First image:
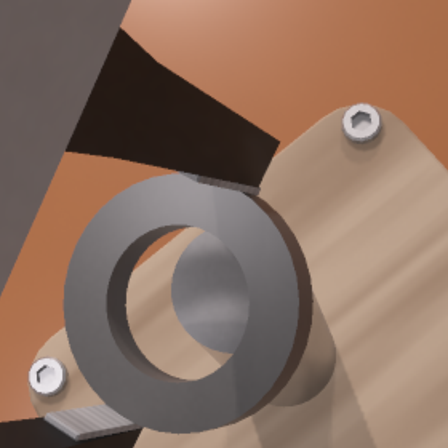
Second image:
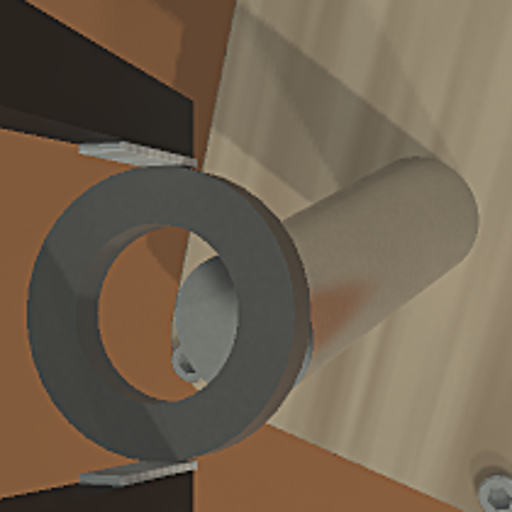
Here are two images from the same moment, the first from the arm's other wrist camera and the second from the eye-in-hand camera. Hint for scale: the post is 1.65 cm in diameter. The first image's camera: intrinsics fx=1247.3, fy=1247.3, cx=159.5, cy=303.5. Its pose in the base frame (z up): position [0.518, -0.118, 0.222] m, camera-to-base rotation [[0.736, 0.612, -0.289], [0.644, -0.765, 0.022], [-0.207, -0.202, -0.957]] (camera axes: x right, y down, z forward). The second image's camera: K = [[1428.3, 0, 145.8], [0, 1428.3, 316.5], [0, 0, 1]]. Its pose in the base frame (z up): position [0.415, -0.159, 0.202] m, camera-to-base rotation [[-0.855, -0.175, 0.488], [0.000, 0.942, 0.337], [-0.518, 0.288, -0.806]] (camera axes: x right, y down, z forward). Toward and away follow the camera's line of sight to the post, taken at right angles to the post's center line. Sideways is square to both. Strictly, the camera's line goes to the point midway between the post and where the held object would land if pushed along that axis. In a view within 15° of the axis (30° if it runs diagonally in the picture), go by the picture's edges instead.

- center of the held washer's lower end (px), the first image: (193, 303)
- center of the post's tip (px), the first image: (237, 286)
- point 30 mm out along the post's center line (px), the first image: (192, 221)
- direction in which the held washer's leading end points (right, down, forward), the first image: [0.44, 0.00, 0.90]
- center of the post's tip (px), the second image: (242, 329)
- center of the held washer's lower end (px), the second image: (175, 313)
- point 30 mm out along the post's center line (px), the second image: (86, 428)
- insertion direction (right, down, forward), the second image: [0.52, -0.29, 0.81]
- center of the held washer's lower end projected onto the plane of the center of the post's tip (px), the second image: (237, 278)
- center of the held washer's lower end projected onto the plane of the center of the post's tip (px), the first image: (213, 325)
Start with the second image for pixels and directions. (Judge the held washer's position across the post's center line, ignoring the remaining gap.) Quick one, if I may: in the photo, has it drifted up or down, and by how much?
Up, 4.8 mm
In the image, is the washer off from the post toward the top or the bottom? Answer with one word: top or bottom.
top
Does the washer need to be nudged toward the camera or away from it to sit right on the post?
Away from it
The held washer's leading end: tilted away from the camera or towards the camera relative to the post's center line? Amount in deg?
away, 14°
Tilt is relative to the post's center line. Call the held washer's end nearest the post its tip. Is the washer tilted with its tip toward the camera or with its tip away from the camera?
It's tilted 14° with its tip away from the camera.
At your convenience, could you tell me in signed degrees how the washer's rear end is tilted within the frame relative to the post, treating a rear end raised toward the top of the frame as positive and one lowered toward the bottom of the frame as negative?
+12°
